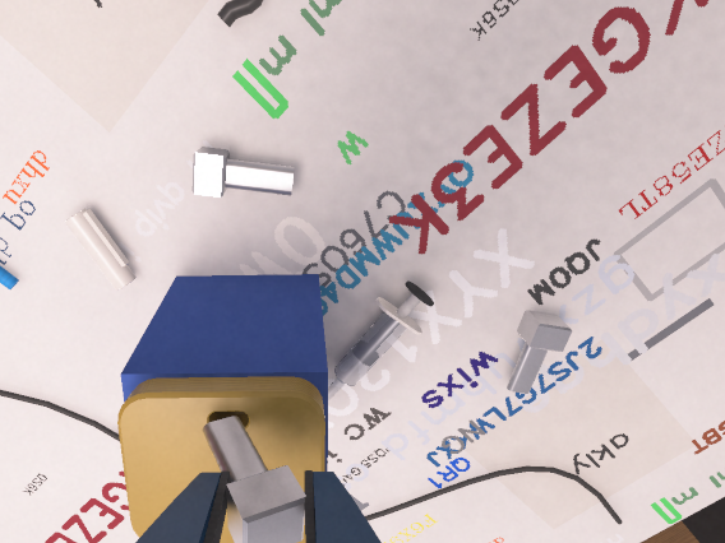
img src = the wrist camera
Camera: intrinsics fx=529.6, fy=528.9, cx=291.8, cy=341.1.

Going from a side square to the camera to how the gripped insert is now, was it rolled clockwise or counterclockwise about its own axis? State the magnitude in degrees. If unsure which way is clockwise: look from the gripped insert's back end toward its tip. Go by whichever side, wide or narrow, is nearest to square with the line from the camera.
Clockwise, 18°
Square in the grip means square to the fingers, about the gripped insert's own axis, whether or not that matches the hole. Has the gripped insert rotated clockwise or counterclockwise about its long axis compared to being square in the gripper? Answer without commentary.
Clockwise
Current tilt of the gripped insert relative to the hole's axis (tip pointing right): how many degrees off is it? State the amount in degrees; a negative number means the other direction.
-29
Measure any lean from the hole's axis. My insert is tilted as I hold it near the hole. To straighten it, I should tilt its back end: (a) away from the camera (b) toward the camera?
b
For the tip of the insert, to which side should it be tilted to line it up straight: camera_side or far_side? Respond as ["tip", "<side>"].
["tip", "far_side"]
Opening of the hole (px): (228, 420)
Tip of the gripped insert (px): (221, 425)
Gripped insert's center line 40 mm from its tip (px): (271, 523)
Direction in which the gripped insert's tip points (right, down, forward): [-0.42, -0.52, 0.74]
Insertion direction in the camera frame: [0.01, -0.31, 0.95]
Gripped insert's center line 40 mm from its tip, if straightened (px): (198, 501)
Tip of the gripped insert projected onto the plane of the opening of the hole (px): (223, 418)
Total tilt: 30°
